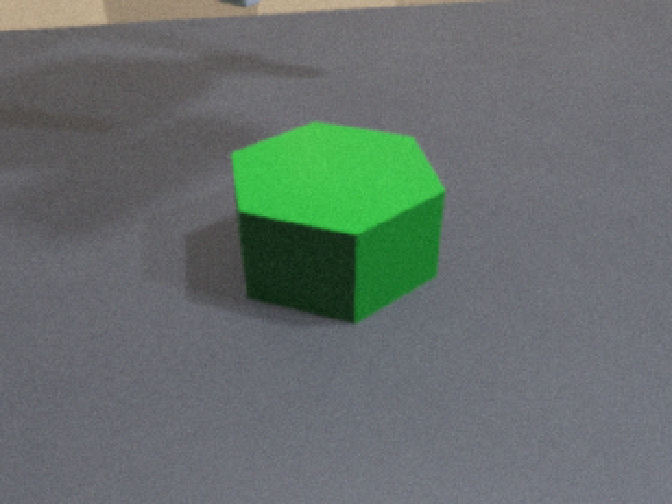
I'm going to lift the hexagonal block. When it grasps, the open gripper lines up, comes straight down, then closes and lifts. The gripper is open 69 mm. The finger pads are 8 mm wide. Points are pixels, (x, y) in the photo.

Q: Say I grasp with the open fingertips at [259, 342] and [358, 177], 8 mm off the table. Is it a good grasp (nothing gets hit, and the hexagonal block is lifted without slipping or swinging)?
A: Yes
